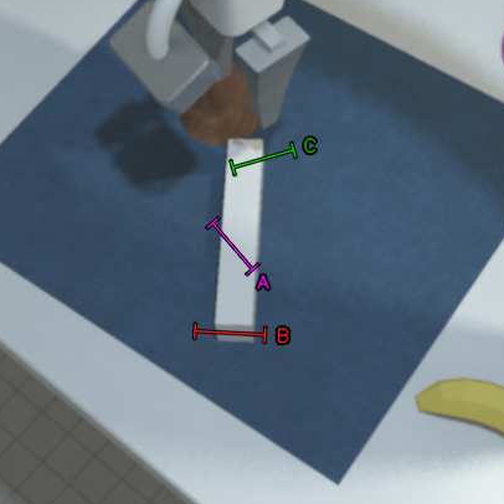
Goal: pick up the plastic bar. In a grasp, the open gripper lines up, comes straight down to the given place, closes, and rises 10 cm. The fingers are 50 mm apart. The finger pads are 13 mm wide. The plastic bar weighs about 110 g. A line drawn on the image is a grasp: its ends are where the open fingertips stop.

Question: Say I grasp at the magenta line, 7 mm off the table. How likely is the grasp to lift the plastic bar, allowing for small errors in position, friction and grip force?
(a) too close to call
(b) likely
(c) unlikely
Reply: c
